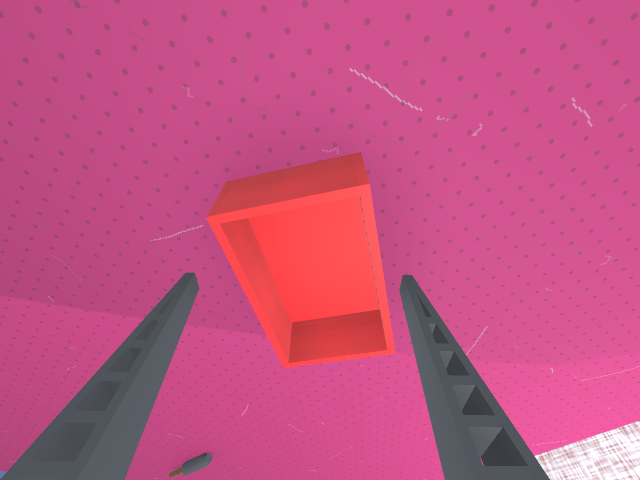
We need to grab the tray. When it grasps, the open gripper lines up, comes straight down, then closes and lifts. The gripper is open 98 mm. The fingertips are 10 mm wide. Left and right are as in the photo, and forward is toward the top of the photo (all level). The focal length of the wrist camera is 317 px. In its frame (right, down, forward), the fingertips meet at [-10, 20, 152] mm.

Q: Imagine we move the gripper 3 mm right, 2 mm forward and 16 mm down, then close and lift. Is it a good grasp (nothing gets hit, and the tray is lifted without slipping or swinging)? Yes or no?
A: Yes

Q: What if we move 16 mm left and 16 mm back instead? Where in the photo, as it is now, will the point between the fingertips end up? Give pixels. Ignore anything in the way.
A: [268, 304]

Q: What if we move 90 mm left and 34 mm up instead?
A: [66, 340]

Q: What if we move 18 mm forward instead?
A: [297, 253]
